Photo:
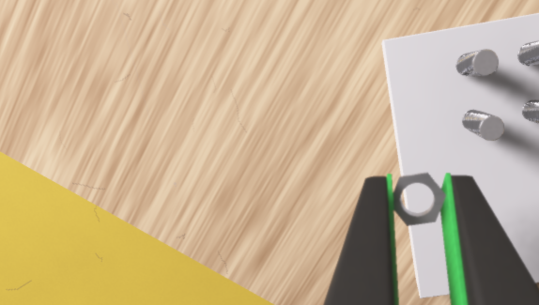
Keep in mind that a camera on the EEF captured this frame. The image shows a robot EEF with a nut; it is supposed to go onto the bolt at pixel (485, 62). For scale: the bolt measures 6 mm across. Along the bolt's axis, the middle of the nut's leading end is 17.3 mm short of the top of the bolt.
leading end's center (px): (417, 197)
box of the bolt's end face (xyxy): [472, 49, 498, 76]
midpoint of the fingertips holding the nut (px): (416, 185)
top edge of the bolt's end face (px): (486, 49)
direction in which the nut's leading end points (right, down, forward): [0.14, -0.07, 0.99]
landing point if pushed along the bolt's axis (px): (410, 178)
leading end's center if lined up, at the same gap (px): (507, 60)
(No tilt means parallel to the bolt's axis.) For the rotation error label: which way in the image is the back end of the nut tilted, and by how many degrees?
Left, 6°
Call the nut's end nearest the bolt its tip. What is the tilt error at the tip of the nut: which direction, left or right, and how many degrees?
Right, 6°
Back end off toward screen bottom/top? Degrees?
Toward screen top, 9°
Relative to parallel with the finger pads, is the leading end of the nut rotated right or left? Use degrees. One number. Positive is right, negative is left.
7
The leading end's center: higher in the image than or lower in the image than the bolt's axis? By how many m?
lower, 0.027 m
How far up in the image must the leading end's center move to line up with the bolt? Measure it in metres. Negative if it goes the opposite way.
0.027
